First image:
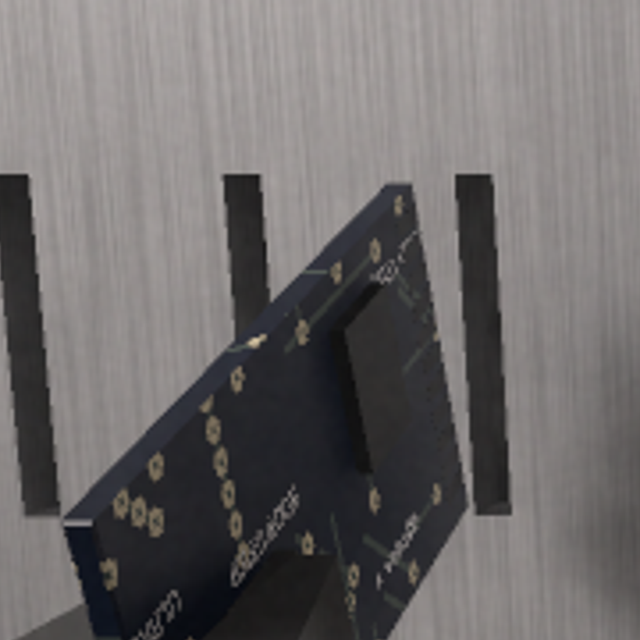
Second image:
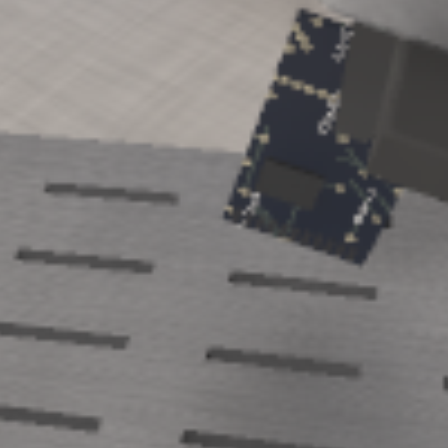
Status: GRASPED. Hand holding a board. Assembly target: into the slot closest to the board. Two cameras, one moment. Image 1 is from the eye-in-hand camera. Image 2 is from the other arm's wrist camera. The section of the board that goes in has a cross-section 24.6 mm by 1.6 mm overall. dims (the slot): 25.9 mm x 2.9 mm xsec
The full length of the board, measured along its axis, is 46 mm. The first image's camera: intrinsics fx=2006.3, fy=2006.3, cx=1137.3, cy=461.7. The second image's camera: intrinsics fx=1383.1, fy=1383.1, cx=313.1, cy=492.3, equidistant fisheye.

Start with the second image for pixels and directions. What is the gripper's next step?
Tilt the board's tail end 18° to the left and 4° away from the viewer, pivoting on its leading end. Move the board 1 mm to the right. Then guide it straight in.
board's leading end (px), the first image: [430, 349]
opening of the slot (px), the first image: [483, 347]
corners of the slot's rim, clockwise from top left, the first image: [454, 173], [492, 173], [511, 516], [474, 516]
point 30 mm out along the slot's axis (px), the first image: [323, 402]
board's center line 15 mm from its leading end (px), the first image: [356, 448]
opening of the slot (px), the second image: [302, 285]
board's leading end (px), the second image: [293, 240]
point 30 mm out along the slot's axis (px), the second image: [295, 157]
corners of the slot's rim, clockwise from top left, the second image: [231, 270], [378, 288], [375, 300], [227, 282]
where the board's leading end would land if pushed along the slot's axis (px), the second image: [296, 284]
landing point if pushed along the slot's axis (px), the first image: [482, 333]
